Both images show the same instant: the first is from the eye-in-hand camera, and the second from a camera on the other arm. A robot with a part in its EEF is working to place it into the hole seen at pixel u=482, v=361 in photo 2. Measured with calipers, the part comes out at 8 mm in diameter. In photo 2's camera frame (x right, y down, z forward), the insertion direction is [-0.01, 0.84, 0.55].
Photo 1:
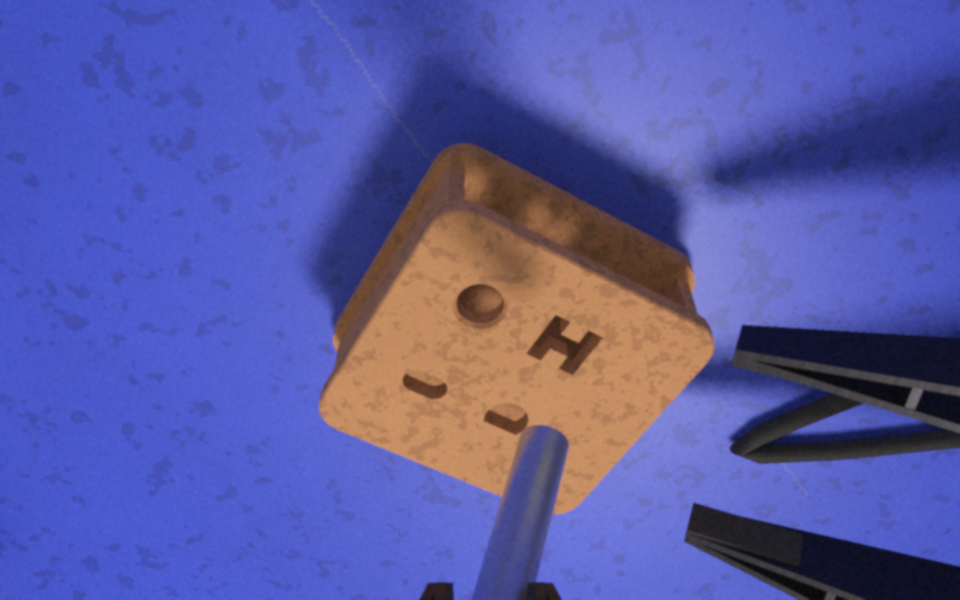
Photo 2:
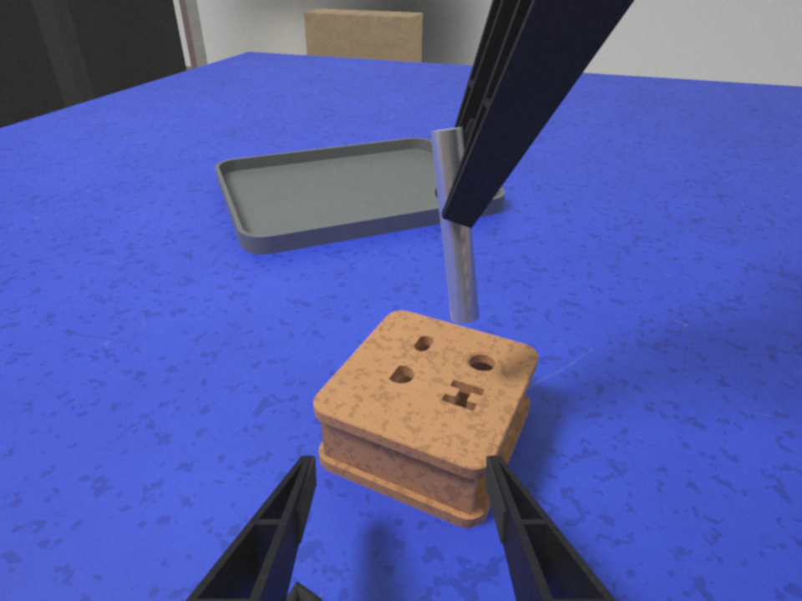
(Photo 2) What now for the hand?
Tilt the part's tail end 10° right and 12° closer to the camera, pivoting on its tip. Move the part 6.3 mm right and 12.2 mm farther from the camera. Then slide it straight in.
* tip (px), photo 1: [544, 441]
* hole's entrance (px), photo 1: [480, 306]
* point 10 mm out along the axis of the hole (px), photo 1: [479, 341]
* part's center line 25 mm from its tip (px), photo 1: [508, 575]
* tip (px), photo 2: [465, 317]
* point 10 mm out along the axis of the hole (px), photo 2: [485, 336]
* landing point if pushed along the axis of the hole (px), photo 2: [459, 384]
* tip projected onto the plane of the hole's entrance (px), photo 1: [538, 347]
